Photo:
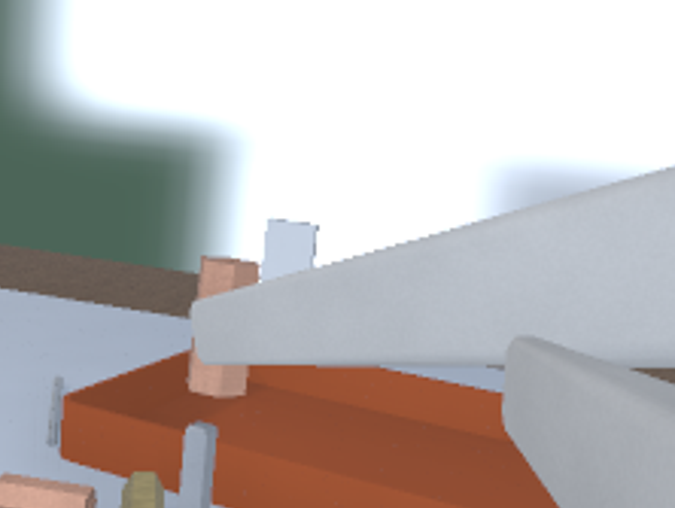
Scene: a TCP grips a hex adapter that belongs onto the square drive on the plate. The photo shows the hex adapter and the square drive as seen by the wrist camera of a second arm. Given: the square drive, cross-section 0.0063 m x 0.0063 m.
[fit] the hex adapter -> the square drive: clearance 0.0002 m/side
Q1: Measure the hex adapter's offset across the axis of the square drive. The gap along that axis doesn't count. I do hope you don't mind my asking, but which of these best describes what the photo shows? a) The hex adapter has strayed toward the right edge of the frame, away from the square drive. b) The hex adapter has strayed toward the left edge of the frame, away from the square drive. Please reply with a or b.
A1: a
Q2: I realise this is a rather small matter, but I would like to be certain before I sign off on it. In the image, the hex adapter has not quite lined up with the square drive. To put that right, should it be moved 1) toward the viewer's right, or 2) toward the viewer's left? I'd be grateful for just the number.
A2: 2
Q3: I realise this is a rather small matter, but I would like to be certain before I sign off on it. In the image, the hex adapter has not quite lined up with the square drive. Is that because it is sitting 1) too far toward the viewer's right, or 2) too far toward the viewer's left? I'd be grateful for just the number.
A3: 1
